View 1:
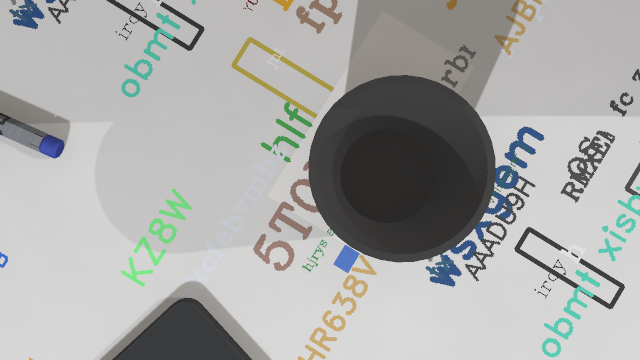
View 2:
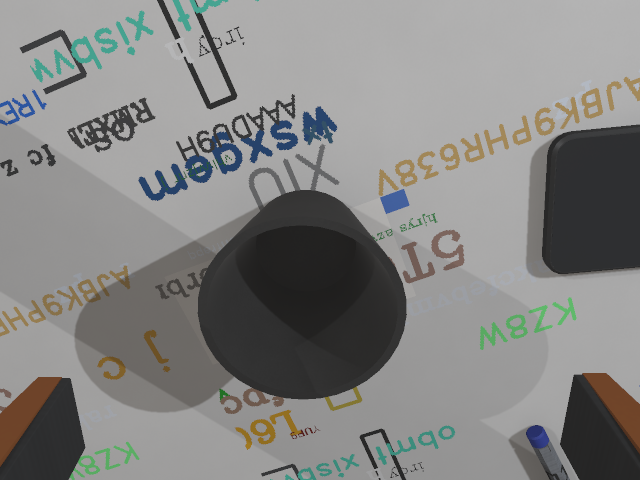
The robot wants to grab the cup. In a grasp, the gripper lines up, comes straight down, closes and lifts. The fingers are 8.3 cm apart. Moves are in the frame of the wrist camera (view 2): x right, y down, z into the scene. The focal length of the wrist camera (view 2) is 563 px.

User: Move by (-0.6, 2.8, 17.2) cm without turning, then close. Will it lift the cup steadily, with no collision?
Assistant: No
